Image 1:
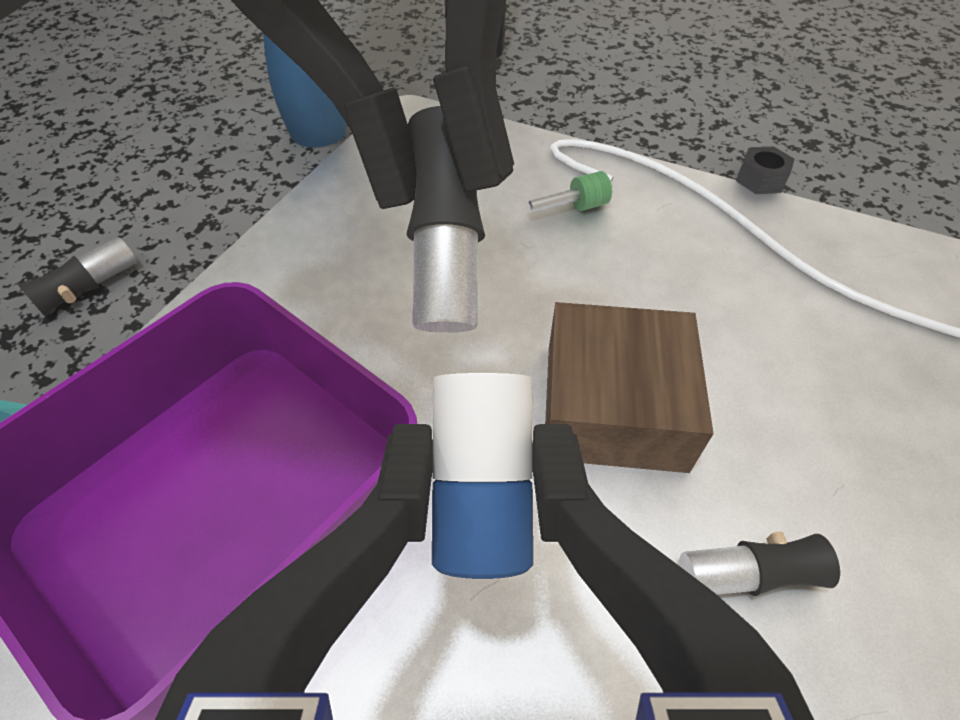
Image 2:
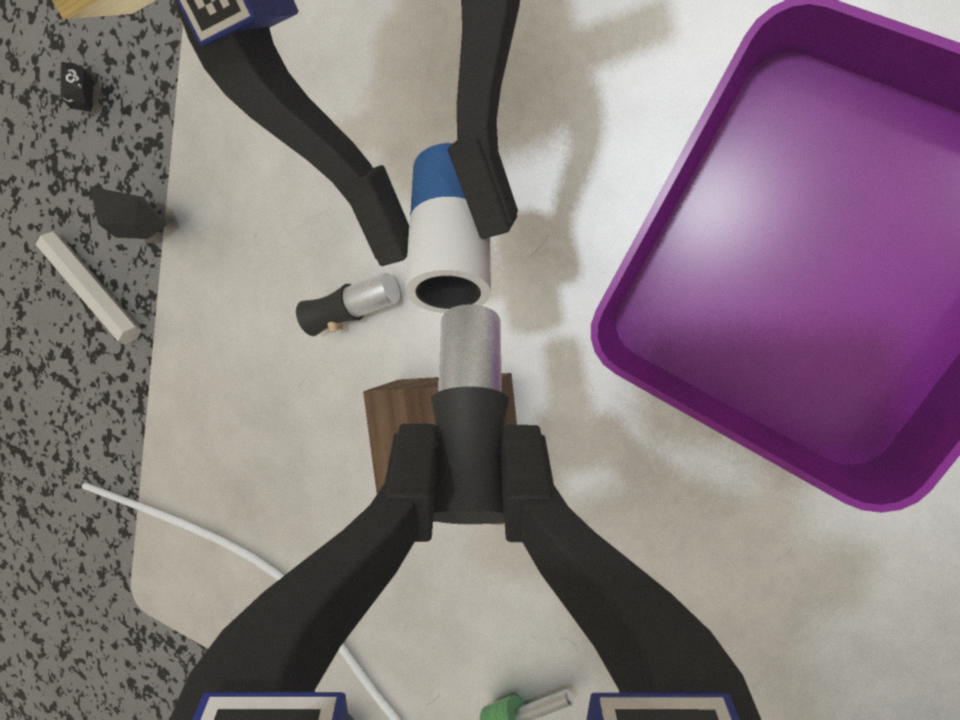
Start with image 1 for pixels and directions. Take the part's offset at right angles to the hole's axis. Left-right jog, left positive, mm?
-8.5 mm
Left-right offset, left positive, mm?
8.5 mm
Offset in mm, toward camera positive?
3.3 mm
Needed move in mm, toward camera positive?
-3.3 mm
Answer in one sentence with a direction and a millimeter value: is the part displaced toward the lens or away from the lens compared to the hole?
It is displaced 3.3 mm toward the lens.
